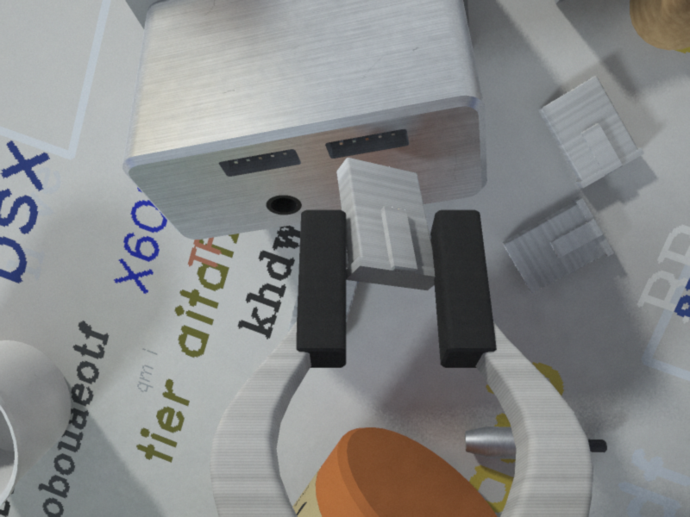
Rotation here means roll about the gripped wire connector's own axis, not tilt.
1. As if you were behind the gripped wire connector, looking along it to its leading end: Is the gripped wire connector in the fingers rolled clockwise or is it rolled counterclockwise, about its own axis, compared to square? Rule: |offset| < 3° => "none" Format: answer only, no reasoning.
clockwise
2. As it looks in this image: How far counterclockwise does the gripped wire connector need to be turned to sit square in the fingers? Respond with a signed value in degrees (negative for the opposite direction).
27
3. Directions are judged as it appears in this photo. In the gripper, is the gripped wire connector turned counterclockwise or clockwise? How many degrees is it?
27° clockwise
